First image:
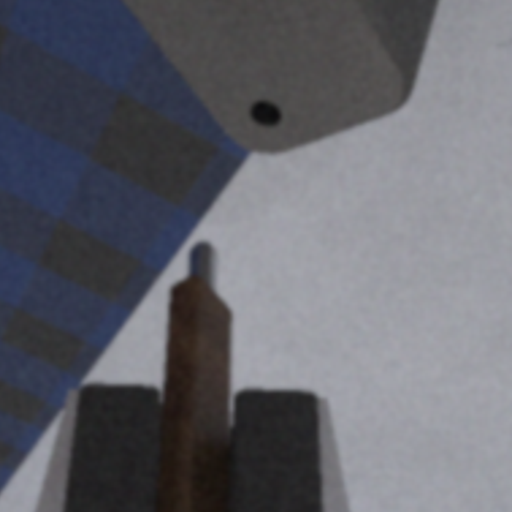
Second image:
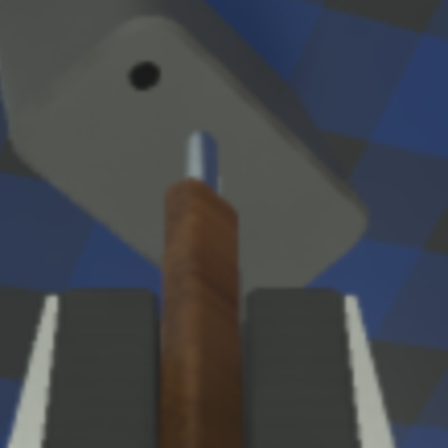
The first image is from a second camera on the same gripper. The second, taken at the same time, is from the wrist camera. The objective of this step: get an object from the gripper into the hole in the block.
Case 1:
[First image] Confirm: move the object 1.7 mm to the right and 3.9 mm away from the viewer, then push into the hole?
Not yet. That move goes the wrong way. Swing the object's back end 12 deg to the left and 14 deg away from the viewer, pivoting on its tip. Shift the object 1.7 mm to the right and 3.9 mm toward the viewer. Then guide it straight in.
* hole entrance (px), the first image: [265, 114]
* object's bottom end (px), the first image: [203, 248]
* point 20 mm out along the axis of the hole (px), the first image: [224, 230]
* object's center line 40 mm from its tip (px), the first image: [192, 497]
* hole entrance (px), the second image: [144, 76]
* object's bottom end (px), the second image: [201, 138]
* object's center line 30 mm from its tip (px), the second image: [201, 362]
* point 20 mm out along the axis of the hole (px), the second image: [180, 162]
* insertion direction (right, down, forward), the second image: [-0.25, -0.44, 0.86]
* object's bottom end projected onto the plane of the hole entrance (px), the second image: [162, 51]
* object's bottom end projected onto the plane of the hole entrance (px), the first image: [246, 130]
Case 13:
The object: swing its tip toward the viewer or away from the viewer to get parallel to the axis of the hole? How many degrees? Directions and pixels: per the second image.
away, 6 deg
